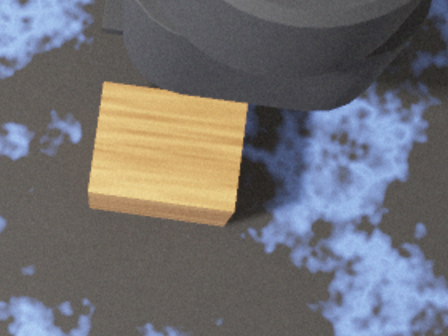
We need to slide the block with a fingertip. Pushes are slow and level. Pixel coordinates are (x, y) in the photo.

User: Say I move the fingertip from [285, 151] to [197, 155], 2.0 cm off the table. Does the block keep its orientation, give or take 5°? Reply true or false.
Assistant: true

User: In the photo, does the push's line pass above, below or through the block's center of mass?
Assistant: Through it

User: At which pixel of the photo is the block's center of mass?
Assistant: [165, 156]
